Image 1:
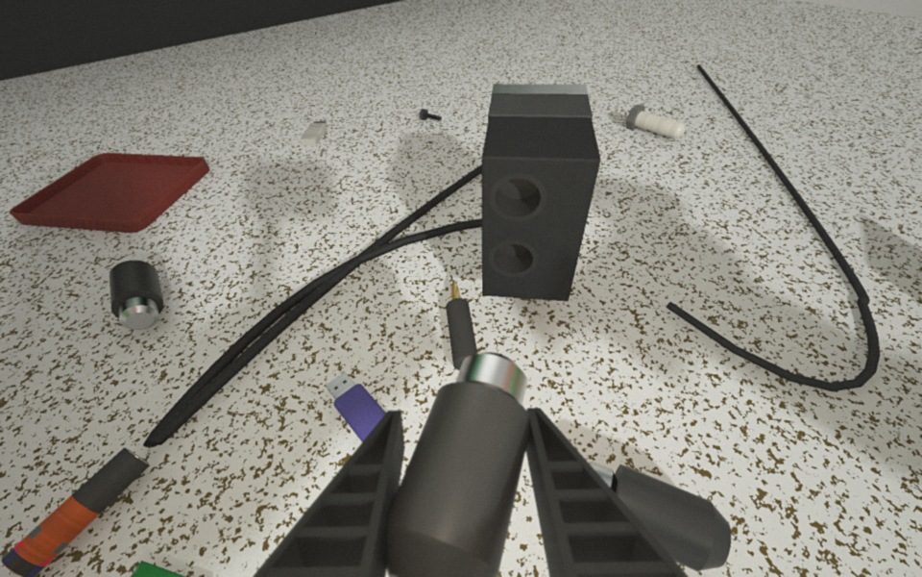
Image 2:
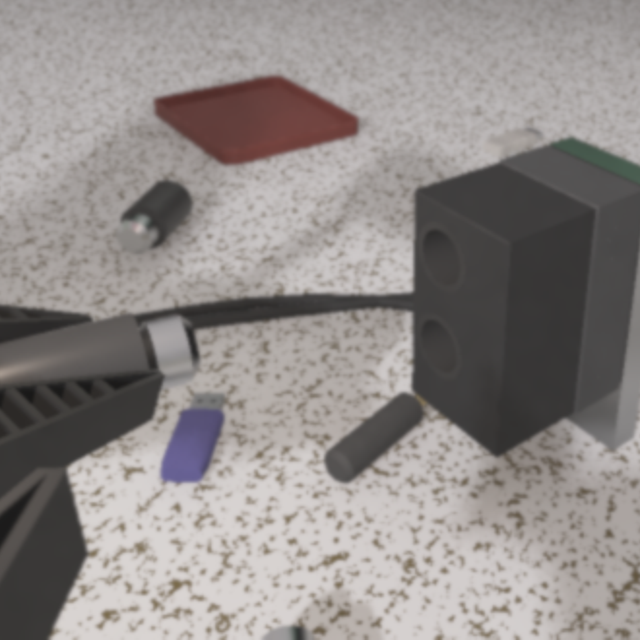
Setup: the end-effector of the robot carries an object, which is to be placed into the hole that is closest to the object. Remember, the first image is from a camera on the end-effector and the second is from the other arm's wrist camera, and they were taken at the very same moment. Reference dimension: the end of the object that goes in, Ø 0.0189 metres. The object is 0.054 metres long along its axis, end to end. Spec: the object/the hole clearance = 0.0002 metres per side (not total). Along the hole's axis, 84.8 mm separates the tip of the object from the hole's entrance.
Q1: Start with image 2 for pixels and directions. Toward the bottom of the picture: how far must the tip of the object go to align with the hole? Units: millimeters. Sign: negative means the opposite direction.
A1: +2.2
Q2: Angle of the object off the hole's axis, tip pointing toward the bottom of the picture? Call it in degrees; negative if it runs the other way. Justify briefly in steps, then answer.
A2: Tip at x=193, y=345
20 mm back along its center line: x=117, y=365
If it were straight, that would be at x=121, y=372
The difference has a component of 8.4 px toward the top of the picture
At about 3.83 px/mm, that's 8.4 / 3.83 = 2.2 mm
Its back end leans asin(2.2 / 20) = 6° that way, so its tip points toward the bottom of the picture
So: +6
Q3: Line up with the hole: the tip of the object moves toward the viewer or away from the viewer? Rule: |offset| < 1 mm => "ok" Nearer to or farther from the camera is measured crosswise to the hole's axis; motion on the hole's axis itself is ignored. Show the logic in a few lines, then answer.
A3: Image 2: tip at x=193, y=345, hole at x=441, y=257
Image 1: tip at x=496, y=366, hole at x=517, y=198
Let g be the gap along the axis, d the offset away from image 2's camera, and s the offset downward in image 2
s ≈ -2.2 mm
In image 2 it looks 71.6 mm out along the axis: 0.83 g + 0.56 d = 71.6
In image 1 it looks -3.5 mm across the axis (right is positive): -0.82 d + 0.58 s = -3.5
Solving: g = 84.4 mm, d = 2.7 mm
So: toward
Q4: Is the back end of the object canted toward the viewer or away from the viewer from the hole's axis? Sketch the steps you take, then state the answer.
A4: If it were straight, the object would be seen about 71° from end-on
It's seen about 81° from end-on
Its back end leans 81 - 71 = 10° away from the viewer, so its tip points toward the viewer
So: away
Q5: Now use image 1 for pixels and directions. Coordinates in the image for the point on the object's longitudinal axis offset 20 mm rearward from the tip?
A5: x=476, y=431
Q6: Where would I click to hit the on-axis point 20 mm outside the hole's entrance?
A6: x=516, y=227
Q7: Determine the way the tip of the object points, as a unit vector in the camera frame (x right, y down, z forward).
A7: [0.31, -0.70, 0.64]
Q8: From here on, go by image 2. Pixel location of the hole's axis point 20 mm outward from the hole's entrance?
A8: x=392, y=276
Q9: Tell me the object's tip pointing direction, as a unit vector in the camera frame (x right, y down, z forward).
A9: [0.86, -0.19, 0.47]
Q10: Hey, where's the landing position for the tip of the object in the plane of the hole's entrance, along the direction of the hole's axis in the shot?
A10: x=434, y=253
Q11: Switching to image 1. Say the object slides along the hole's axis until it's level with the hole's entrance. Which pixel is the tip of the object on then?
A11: x=509, y=198
